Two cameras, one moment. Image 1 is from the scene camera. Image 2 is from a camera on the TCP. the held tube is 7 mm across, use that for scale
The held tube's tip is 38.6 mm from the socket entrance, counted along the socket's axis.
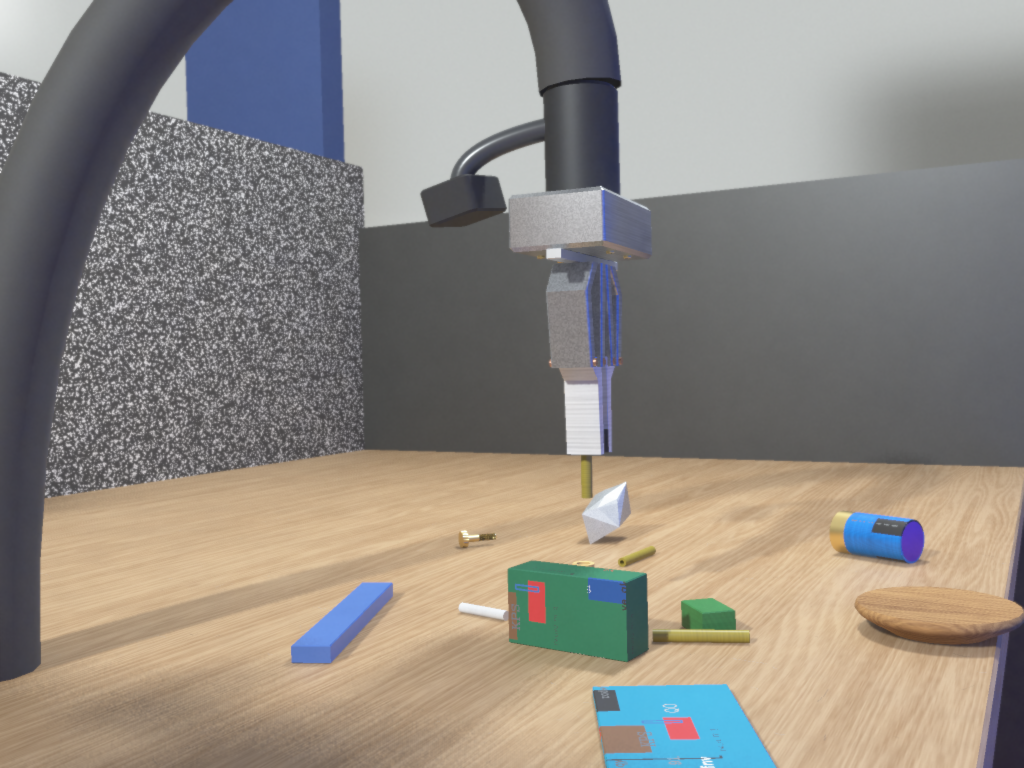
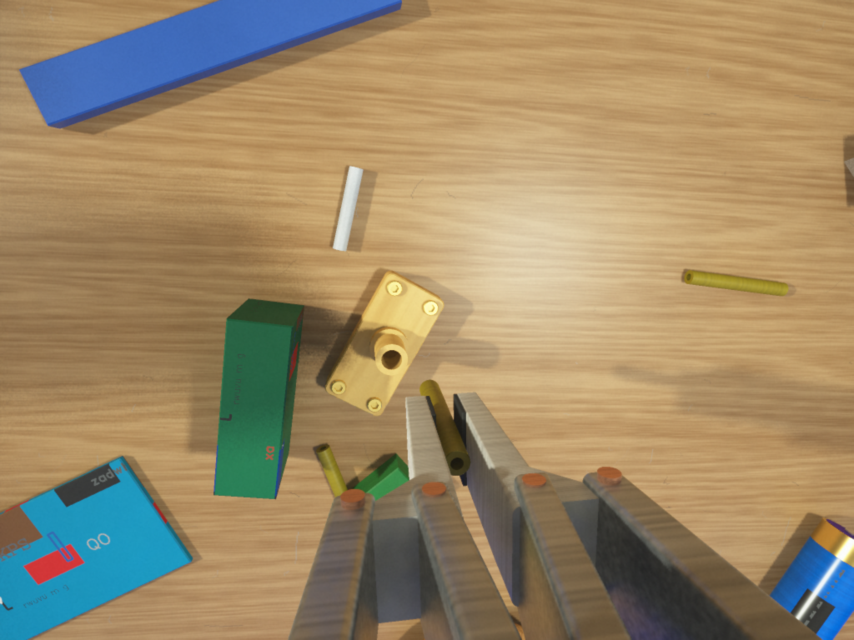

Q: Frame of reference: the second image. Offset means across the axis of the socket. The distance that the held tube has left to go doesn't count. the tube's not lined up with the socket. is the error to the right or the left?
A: to the right

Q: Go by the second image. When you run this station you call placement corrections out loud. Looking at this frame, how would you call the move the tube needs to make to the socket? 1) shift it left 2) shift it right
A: 1
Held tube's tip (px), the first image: (587, 497)
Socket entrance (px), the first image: (583, 563)
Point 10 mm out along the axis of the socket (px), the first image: (583, 546)
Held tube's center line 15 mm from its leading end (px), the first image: (586, 473)
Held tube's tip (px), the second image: (429, 389)
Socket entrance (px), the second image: (391, 359)
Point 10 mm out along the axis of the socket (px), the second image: (393, 367)
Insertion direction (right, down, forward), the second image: [-0.12, -0.22, 0.97]
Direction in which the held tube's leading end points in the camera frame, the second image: [-0.13, -0.23, 0.97]
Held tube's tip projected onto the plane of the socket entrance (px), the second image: (417, 356)
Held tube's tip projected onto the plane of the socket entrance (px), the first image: (588, 559)

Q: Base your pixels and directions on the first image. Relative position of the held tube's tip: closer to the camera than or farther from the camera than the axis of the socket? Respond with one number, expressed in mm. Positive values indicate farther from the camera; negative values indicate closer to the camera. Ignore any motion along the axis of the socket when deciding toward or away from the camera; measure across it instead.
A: 10
